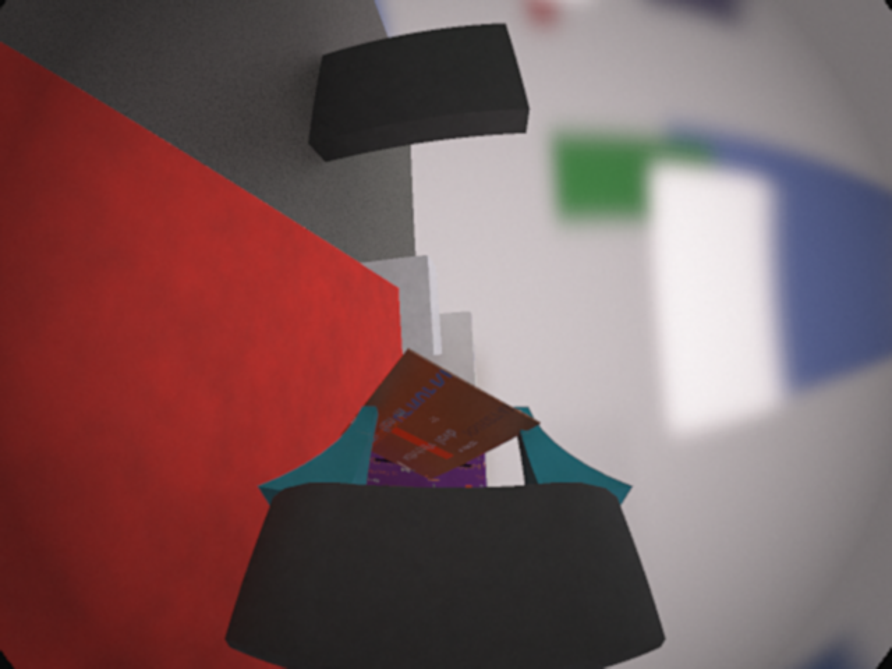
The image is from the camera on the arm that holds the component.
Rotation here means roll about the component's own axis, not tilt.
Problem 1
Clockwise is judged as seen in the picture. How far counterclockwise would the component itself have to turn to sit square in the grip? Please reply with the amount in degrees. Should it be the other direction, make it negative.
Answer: 16
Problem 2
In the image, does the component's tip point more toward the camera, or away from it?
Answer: Away
